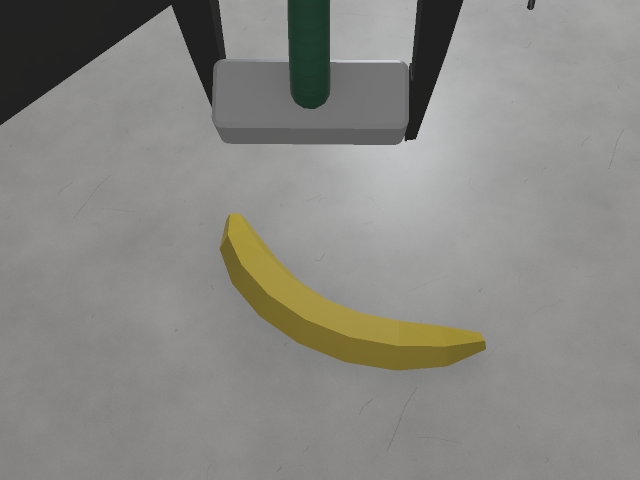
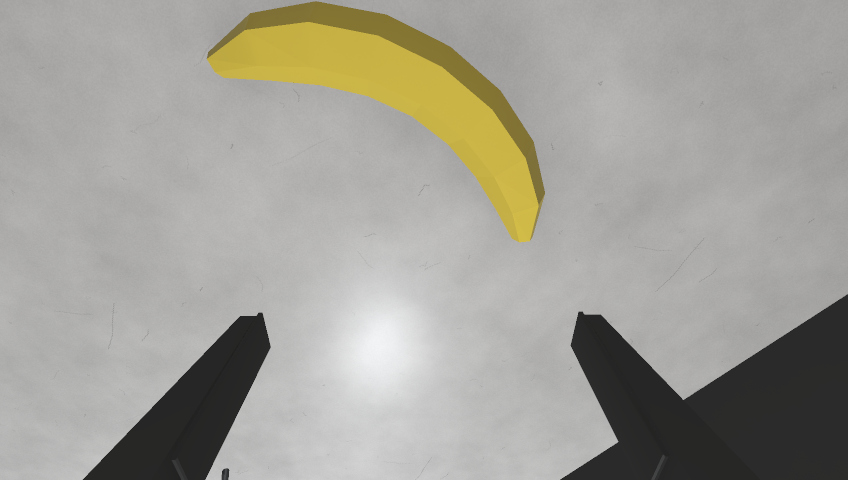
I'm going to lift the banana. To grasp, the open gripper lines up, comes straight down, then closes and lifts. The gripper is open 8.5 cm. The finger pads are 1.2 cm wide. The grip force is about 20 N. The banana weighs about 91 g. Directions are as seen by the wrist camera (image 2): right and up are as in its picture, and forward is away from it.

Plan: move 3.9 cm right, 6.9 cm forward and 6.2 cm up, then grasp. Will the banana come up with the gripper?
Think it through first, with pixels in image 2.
Open fingertips: (415, 158) and (600, 158)
Their height above the table: 1.9 cm
Way in: clear.
The fingers overlap it by 0.9 cm from their tips.
They meet a corner or a slope.
That's too steep for friction to hold.
Answer: No

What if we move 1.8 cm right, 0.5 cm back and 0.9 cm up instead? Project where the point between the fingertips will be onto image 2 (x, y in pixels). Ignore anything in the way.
(488, 298)

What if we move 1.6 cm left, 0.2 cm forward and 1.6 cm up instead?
(362, 269)

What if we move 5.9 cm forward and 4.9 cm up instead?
(422, 183)

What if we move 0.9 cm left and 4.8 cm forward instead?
(400, 301)

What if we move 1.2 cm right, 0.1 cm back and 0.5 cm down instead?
(465, 349)

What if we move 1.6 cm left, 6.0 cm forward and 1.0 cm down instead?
(384, 319)

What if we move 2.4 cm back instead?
(420, 355)

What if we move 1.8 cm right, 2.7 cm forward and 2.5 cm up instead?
(473, 237)
